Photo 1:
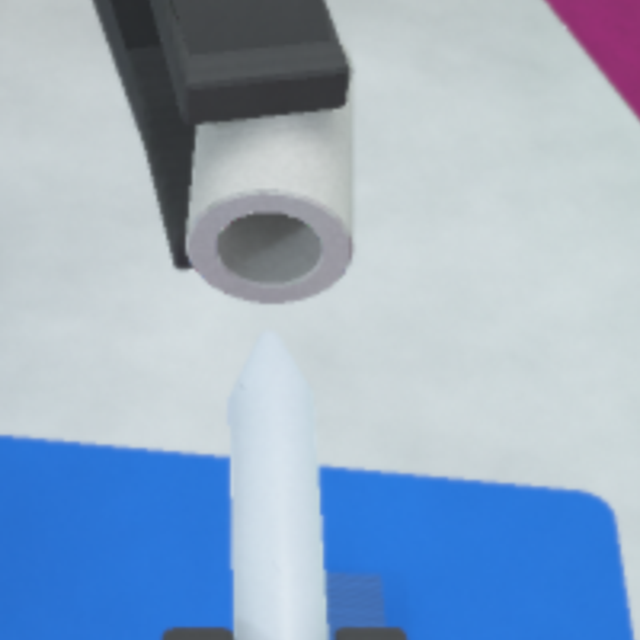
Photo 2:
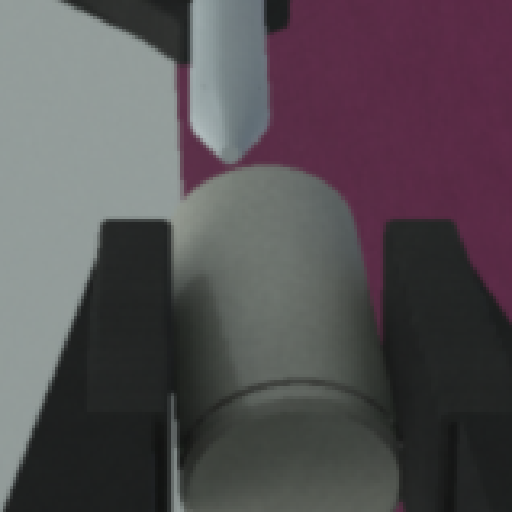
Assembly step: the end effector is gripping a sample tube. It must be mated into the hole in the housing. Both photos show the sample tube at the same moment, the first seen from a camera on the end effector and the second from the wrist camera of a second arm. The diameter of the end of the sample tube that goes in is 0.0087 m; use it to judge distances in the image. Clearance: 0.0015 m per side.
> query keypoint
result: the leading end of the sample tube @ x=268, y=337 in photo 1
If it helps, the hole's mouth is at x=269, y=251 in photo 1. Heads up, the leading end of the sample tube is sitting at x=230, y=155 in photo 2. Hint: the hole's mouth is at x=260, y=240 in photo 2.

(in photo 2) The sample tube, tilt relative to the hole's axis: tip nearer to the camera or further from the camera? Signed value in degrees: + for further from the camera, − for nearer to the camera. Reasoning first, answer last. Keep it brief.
Tip at x=230, y=155
30 mm back along its center line: x=228, y=17
If it were straight, that would be at x=211, y=0
The difference has a component of 17.7 px further from the camera
At about 7.07 px/mm, that's 17.7 / 7.07 = 2.5 mm
Its rear end leans asin(2.5 / 30) = 5° that way, so its tip points nearer to the camera
So: -5
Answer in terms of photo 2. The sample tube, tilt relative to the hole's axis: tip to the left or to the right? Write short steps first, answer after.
Tip at x=230, y=155
30 mm back along its center line: x=228, y=17
If it were straight, that would be at x=211, y=0
The difference has a component of 14.5 px to the right
At about 8.37 px/mm, that's 14.5 / 8.37 = 1.7 mm
Its rear end leans asin(1.7 / 30) = 3° that way, so its tip points to the left
So: left
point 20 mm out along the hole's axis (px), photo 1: x=261, y=392
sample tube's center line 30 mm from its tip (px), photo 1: x=279, y=595
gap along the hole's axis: 14.0 mm
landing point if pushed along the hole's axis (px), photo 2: x=241, y=244
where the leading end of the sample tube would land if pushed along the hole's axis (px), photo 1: x=273, y=240
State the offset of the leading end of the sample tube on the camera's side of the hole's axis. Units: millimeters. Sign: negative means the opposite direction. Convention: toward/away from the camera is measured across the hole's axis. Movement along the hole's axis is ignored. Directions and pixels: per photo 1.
1.8
